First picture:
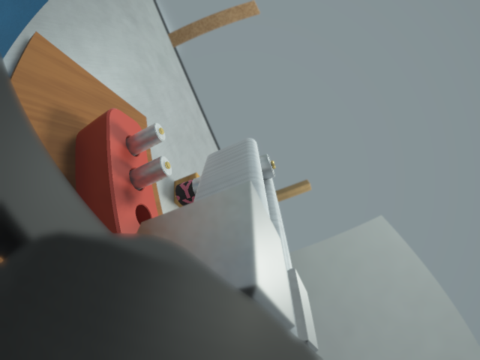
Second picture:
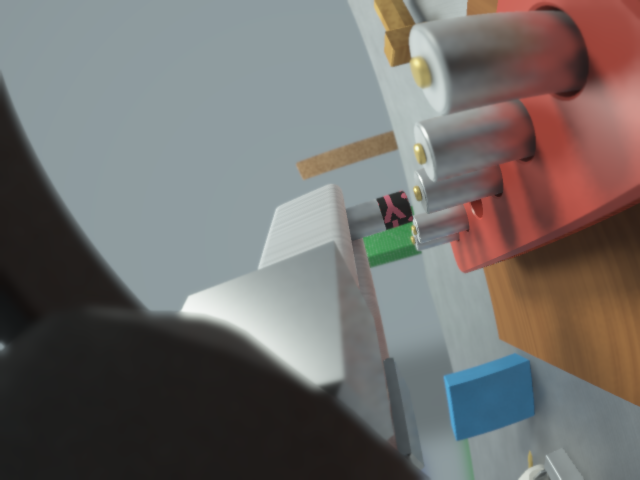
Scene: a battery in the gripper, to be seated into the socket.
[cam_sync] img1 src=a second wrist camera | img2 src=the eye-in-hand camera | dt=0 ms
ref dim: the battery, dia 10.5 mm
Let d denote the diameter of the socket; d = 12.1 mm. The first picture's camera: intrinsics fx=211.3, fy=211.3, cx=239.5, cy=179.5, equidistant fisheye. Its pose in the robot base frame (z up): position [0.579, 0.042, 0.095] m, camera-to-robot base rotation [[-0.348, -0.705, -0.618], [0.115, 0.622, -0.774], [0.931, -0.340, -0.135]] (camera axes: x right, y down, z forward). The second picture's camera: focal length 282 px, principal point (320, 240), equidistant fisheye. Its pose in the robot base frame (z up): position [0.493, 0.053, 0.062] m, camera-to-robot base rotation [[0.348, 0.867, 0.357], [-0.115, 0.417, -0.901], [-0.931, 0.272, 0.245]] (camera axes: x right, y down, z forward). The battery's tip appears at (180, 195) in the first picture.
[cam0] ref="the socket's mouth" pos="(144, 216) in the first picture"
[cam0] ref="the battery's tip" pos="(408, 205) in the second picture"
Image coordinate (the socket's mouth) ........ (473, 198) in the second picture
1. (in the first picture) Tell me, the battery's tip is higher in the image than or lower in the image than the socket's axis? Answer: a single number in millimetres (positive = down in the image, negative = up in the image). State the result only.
-3.2

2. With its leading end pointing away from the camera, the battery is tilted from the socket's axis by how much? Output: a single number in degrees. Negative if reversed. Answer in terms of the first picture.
3

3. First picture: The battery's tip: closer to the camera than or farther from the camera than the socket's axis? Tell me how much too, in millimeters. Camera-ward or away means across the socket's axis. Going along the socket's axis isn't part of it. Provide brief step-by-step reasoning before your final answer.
The first picture: leading end at (180, 195), socket at (144, 216)
The second picture: leading end at (408, 205), socket at (473, 198)
Let g be the gap along the axis, d the offset away from the first picture's camera, and s the offset downward in the first picture
s ≈ -3.2 mm
In the first picture it looks 19.6 mm out along the axis: 0.81 g + 0.58 d + 0.01 s = 19.6
In the second picture it looks -3.7 mm across the axis (down is positive): -0.87 d - 0.5 s = -3.7
Solving: g = 19.9 mm, d = 6.1 mm
=> 6.1 mm farther

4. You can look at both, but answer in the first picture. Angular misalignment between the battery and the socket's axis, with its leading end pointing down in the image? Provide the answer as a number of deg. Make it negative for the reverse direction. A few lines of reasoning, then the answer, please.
Leading end at (180, 195)
30 mm back along its center line: (240, 175)
If it were straight, that would be at (240, 173)
The difference has a component of 2.3 px down in the image
At about 2.3 px/mm, that's 2.3 / 2.3 = 1.0 mm
Its tail end leans asin(1.0 / 30) = 2° that way, so its leading end points up in the image
=> -2

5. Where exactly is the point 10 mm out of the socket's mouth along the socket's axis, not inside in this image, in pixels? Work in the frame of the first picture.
(160, 210)

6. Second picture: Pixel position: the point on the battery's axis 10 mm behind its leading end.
(378, 215)

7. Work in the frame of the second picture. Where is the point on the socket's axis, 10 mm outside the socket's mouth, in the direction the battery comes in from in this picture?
(443, 207)

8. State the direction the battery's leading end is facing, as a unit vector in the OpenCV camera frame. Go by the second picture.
[0.93, -0.30, -0.19]

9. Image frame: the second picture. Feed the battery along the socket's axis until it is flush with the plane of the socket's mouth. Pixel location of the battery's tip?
(465, 189)

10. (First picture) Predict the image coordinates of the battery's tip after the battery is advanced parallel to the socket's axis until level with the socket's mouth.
(148, 207)

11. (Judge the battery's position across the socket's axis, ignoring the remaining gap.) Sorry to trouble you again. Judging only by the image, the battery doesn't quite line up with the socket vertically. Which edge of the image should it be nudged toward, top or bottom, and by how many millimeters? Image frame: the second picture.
Bottom, 3.6 mm

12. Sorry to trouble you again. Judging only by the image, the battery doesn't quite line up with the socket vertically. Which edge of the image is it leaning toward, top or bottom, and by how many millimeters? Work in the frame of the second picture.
Top, 3.6 mm
